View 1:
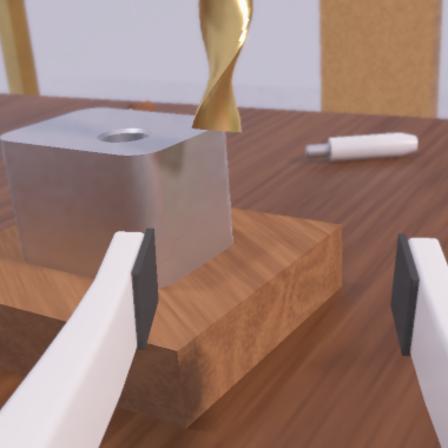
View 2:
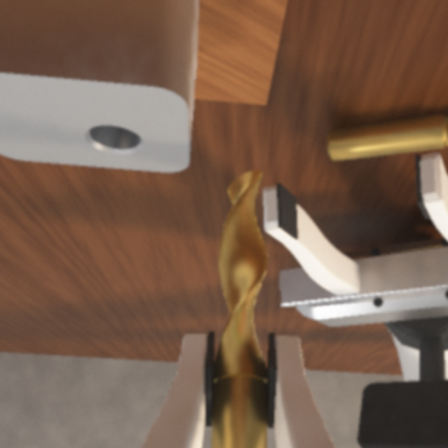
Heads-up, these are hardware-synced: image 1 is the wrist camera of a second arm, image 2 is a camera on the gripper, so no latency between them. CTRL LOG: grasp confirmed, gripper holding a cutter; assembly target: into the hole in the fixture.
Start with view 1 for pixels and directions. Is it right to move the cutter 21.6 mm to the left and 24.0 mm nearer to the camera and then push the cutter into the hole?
No. That move goes the wrong way. Swing the cutter's back end 9 degrees to the left and 10 degrees nearer to the camera, pivoting on its leading end. Shift the cutter 21.6 mm to the left and 24.0 mm further from the camera. Then push it straight in.
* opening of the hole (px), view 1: (124, 135)
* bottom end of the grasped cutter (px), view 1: (216, 130)
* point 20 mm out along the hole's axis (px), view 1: (114, 52)
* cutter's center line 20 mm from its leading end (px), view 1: (223, 36)
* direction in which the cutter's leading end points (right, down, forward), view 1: [-0.09, 0.97, 0.24]
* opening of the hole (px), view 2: (114, 140)
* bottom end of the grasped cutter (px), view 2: (245, 182)
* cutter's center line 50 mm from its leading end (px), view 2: (240, 371)
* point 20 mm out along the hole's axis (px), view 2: (107, 221)
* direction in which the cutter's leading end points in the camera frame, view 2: [0.03, -0.94, 0.35]
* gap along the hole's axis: 5.3 mm
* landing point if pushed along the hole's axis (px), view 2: (246, 162)
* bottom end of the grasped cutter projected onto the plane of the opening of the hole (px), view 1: (218, 153)

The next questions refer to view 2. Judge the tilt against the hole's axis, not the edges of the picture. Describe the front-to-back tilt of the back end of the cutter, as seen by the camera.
Leaning toward the camera

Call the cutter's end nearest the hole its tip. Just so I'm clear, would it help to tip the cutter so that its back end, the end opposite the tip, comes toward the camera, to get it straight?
No
